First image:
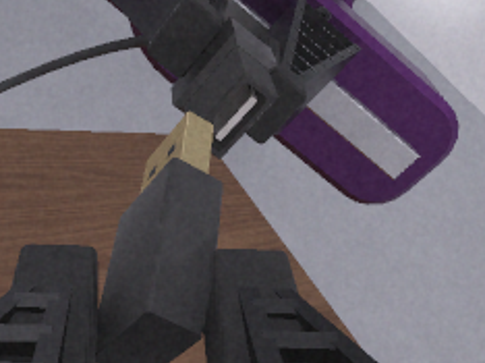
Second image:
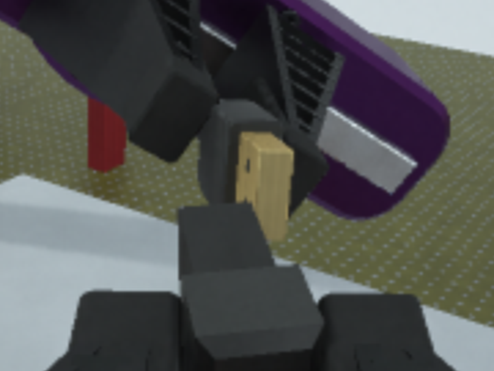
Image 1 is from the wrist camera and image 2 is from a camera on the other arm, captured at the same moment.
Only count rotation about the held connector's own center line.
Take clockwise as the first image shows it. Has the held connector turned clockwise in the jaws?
Yes
